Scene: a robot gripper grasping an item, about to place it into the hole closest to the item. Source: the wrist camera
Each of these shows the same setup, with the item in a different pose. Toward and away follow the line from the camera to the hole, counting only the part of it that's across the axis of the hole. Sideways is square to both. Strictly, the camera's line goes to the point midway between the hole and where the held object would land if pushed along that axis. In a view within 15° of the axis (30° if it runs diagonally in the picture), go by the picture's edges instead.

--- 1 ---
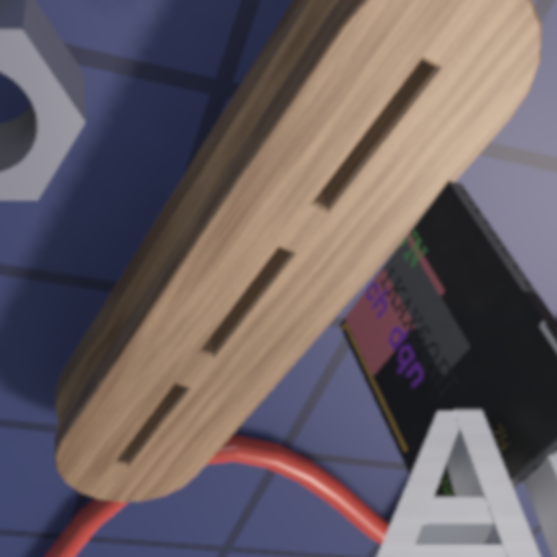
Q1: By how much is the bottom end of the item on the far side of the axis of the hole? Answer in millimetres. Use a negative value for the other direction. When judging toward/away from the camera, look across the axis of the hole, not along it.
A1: 1.9
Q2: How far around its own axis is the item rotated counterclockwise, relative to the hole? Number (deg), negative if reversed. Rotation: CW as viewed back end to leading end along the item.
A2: 5.9
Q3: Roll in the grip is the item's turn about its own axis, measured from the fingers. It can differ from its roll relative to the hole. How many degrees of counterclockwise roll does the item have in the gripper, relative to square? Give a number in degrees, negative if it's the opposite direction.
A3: -22.5
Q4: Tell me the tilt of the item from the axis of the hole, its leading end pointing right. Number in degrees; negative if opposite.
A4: -5.0
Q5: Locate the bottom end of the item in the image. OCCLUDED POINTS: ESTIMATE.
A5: (395, 258)
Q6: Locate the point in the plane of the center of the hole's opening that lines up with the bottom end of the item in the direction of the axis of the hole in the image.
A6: (354, 160)

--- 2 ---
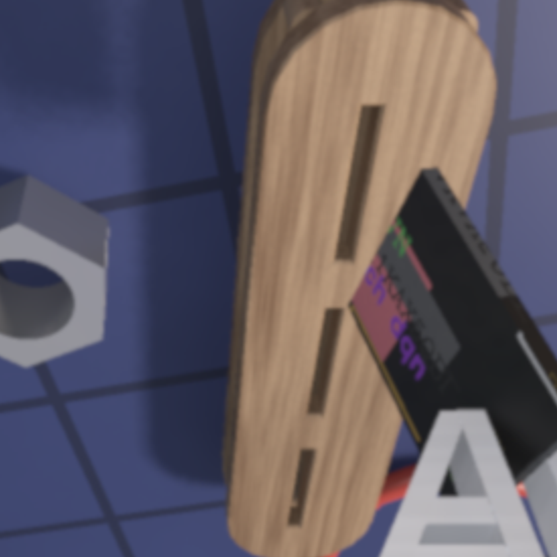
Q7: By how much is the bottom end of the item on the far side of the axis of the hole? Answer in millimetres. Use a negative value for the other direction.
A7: -3.1
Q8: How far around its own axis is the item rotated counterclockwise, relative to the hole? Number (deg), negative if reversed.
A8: -6.9
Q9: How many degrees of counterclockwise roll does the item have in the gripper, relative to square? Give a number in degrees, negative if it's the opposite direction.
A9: -8.8
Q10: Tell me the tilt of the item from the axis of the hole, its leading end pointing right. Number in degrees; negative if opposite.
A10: -8.6
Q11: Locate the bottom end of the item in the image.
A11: (387, 241)
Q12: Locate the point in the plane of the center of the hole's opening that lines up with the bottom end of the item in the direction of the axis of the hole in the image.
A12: (362, 167)

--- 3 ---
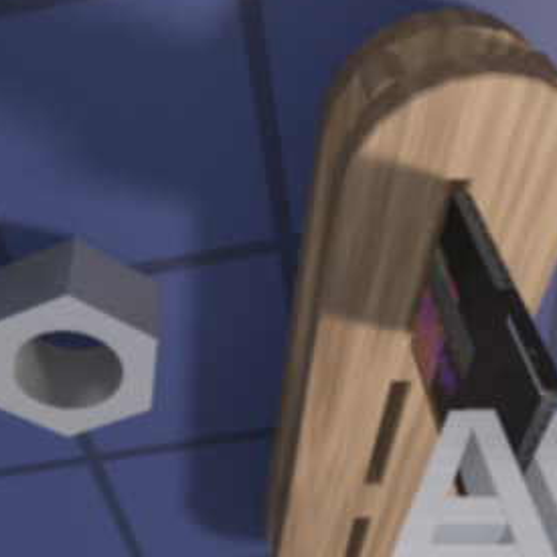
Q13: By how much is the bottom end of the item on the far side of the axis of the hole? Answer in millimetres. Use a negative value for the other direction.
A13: 0.0
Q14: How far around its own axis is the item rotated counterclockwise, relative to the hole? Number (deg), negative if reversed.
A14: 0.0
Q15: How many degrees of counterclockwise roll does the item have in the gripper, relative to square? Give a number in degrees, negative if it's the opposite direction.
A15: 0.0
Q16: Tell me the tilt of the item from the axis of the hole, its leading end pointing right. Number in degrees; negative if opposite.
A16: 0.0
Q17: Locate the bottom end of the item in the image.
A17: (437, 273)
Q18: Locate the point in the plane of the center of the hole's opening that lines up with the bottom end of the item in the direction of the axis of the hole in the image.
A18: (433, 264)

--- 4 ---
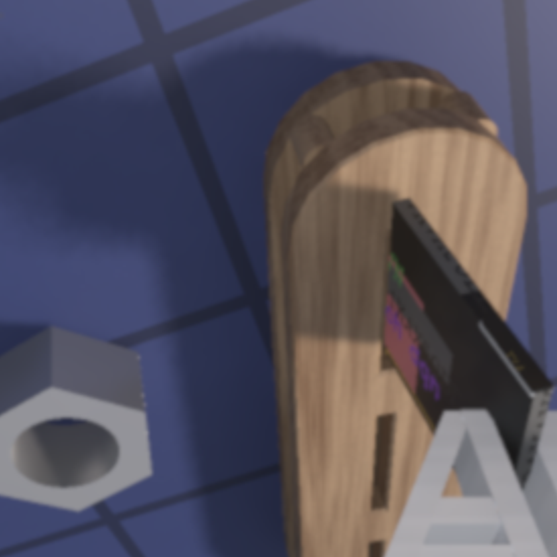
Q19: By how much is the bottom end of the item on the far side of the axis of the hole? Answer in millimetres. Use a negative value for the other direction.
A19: -5.3
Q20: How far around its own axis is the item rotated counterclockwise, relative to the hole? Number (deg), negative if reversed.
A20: 0.6
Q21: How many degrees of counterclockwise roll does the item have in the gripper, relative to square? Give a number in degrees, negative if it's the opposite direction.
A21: 8.5
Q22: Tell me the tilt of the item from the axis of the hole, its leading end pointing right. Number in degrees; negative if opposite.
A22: -5.4
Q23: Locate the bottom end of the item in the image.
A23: (395, 279)
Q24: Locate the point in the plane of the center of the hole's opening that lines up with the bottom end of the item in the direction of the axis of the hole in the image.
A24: (392, 274)

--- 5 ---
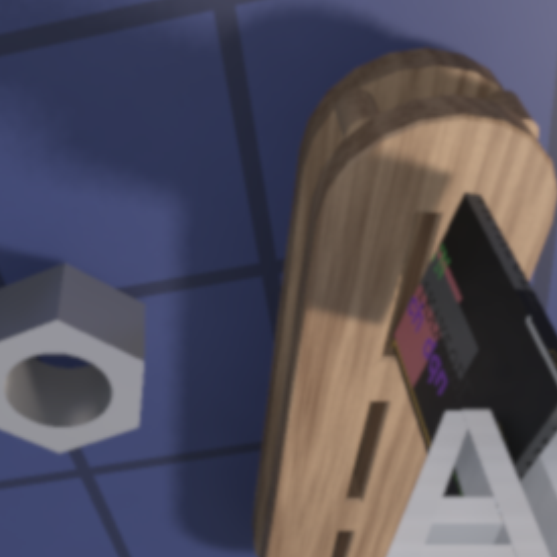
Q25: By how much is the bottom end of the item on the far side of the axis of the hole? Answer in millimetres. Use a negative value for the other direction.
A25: -4.3
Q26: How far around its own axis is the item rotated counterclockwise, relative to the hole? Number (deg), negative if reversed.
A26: -9.9
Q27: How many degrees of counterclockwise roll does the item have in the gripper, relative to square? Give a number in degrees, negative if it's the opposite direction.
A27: -9.9
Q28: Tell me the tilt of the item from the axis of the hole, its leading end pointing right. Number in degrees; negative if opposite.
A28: -1.2
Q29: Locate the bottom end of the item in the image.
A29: (431, 273)
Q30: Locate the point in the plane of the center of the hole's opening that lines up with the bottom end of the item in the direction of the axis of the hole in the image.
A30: (426, 259)

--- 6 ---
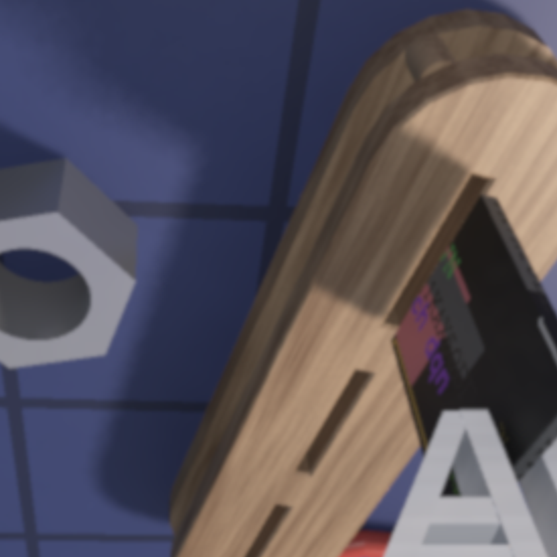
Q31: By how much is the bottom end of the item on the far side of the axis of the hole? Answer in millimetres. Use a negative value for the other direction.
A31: 0.1
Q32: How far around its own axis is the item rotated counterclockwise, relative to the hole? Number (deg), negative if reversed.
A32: 0.0
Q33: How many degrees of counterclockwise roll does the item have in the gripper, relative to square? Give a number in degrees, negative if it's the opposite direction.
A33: -14.8
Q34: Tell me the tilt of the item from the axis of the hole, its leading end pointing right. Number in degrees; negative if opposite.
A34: 0.3
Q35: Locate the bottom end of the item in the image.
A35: (439, 273)
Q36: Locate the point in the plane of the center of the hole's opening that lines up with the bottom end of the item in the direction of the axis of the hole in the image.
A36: (433, 258)

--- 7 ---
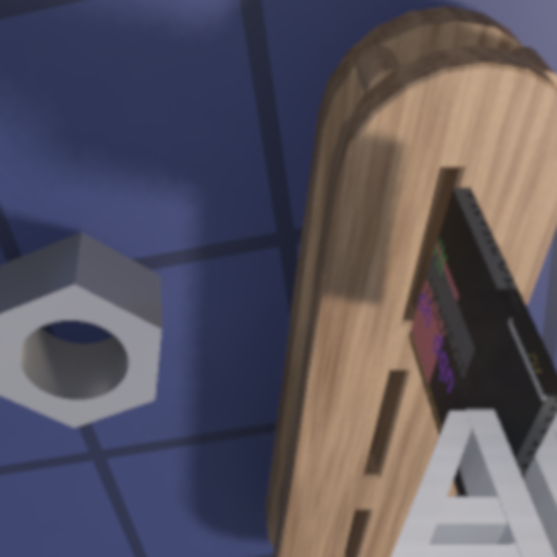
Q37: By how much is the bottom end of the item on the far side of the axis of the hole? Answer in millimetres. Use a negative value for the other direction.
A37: -2.1
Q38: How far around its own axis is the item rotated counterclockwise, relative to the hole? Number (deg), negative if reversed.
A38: 0.0
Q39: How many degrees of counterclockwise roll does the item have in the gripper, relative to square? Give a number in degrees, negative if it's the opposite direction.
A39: 0.0
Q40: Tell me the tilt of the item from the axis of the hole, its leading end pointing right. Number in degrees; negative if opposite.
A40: 1.4
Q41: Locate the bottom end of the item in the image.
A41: (436, 267)
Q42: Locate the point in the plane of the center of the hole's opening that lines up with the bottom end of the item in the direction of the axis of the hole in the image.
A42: (425, 240)

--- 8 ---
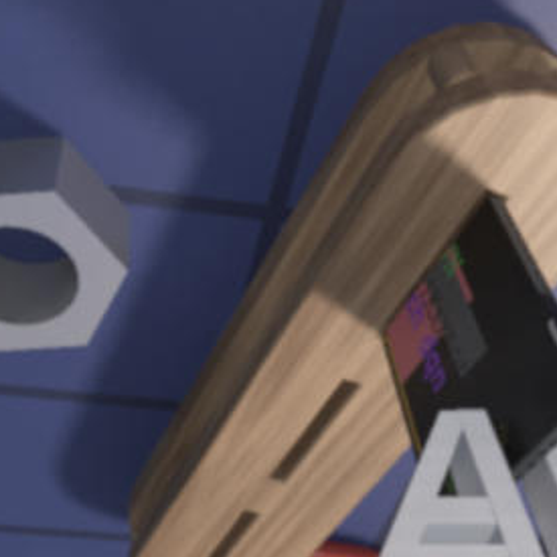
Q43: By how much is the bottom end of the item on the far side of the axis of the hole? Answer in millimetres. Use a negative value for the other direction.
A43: 0.0
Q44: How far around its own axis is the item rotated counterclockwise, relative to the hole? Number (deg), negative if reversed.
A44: 0.0
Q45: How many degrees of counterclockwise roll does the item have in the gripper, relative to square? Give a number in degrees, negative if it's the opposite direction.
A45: -20.8
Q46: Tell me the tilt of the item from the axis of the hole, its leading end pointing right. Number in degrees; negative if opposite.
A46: -0.2
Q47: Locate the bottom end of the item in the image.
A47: (437, 273)
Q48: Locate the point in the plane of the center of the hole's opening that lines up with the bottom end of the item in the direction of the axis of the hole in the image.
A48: (437, 272)
